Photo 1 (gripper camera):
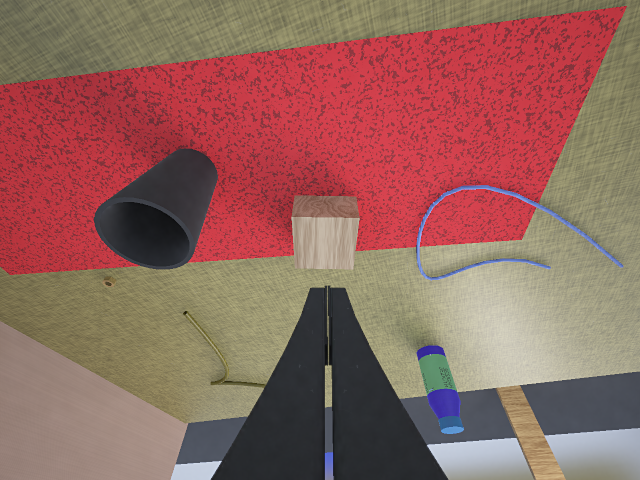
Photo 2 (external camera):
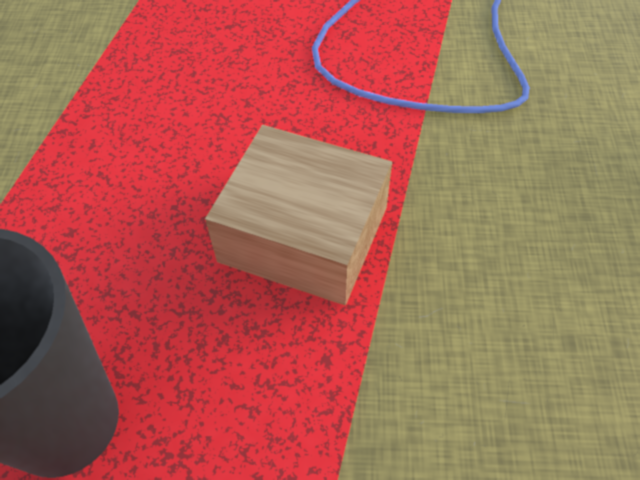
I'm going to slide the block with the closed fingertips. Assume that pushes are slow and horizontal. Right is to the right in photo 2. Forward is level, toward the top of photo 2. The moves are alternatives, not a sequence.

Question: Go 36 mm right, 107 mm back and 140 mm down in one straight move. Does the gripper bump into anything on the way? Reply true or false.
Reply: true

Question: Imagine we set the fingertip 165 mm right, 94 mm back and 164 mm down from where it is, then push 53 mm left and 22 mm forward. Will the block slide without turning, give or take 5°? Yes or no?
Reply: No

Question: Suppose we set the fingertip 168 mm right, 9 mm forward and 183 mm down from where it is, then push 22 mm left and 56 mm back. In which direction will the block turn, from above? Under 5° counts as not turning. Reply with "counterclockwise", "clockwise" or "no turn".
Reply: clockwise
